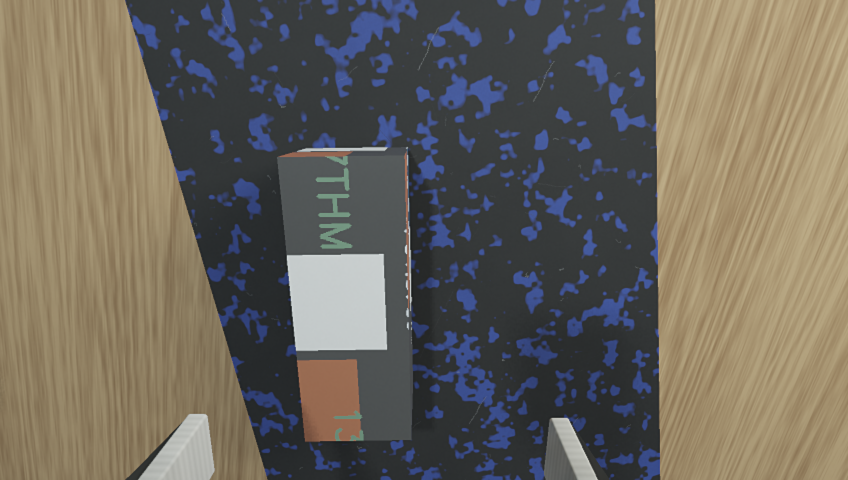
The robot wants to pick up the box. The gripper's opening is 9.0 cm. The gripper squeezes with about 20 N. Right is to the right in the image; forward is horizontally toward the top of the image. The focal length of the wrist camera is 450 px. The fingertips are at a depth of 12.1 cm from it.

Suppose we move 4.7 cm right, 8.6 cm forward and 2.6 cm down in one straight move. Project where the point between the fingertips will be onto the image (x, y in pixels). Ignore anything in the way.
(552, 112)

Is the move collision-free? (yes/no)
yes
